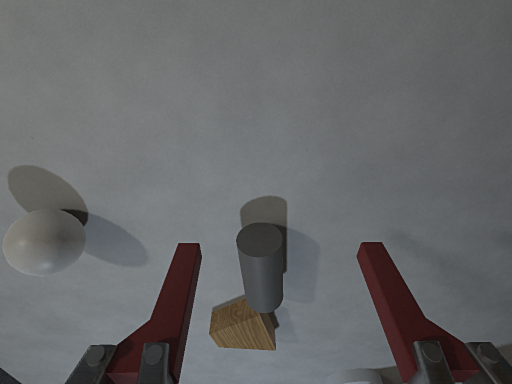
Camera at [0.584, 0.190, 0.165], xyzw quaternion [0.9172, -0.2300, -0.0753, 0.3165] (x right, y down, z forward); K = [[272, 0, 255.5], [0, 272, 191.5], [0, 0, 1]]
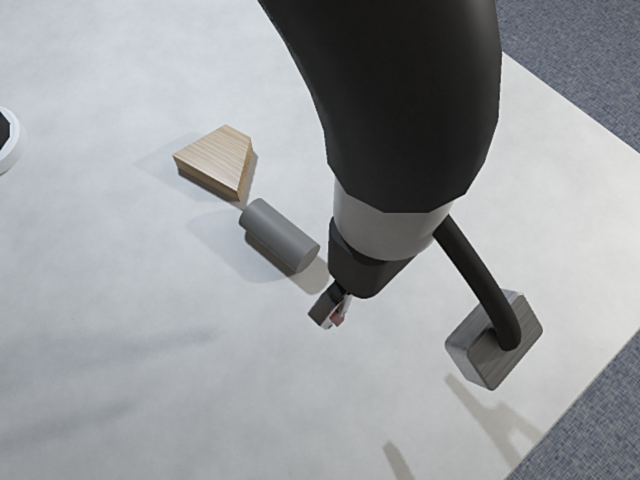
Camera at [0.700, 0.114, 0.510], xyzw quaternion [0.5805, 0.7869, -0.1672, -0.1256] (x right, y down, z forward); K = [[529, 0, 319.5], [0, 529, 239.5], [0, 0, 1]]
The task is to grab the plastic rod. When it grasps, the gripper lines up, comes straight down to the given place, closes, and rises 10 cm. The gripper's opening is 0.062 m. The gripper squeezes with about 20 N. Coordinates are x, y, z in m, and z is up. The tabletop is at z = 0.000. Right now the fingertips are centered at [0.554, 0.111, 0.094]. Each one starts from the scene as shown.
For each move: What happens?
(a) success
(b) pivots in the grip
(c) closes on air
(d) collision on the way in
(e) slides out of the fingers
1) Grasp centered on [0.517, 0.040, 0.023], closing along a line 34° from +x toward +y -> d
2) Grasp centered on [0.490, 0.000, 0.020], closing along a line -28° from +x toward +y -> a
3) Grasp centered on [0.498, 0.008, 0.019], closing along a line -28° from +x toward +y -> a
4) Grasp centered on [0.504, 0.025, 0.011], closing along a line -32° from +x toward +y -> a
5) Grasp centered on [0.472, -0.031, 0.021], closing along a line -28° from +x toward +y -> c
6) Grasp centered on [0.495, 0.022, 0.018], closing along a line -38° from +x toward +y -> a
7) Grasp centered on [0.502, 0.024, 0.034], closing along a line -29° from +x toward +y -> e
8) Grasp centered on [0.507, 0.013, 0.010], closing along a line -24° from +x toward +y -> a
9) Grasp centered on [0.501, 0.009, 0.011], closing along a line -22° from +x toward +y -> a
